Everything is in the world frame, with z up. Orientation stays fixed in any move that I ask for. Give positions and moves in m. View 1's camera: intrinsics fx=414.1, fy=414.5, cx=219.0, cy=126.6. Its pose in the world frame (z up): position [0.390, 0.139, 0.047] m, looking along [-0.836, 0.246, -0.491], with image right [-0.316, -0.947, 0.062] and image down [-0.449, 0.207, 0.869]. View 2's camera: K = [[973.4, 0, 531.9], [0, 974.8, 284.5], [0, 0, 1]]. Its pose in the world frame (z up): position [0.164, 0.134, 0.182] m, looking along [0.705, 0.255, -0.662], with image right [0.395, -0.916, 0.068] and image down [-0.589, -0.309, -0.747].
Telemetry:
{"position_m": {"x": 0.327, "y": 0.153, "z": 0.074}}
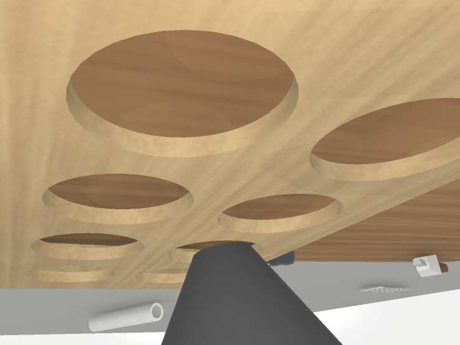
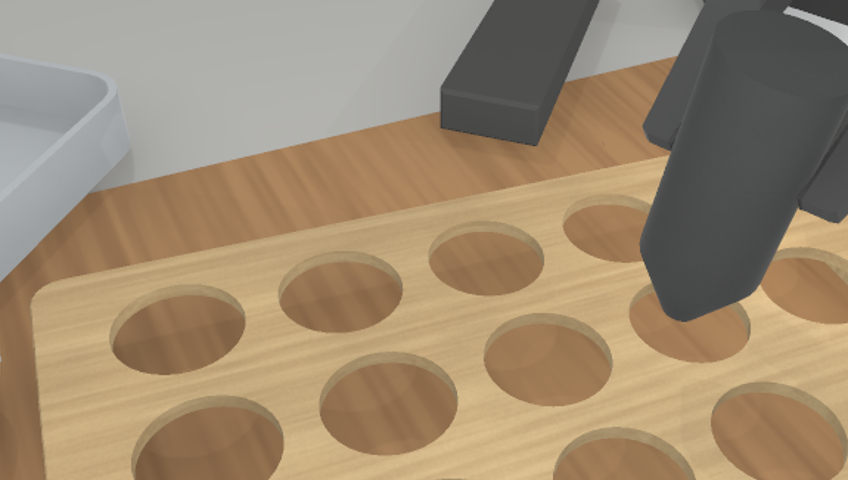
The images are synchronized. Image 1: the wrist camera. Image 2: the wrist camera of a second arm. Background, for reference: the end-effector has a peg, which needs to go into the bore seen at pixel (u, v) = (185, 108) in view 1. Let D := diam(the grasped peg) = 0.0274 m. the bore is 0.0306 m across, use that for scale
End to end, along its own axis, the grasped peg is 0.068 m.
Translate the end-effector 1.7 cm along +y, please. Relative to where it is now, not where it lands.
{"x": 0.000, "y": 0.017, "z": 0.000}

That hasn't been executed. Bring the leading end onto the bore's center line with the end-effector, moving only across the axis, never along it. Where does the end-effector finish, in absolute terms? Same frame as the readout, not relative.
{"x": 0.342, "y": 0.152, "z": 0.074}
